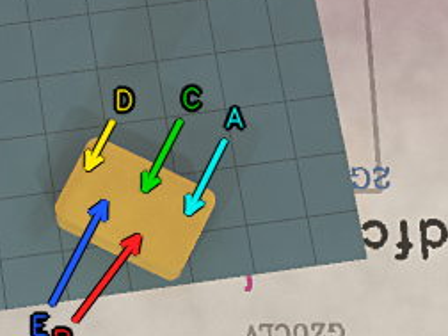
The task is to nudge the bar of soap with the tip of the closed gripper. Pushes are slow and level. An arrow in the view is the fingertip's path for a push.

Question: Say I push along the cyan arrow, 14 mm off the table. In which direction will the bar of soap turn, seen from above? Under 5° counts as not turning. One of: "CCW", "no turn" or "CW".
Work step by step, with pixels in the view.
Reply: The push goes from (224, 141) to (188, 212).
In the view, it goes mostly down.
The center of mass is at (134, 209).
The push's line passes right of the center of mass.
Pushing down, right of the center of mass, turns it clockwise.
Answer: CW
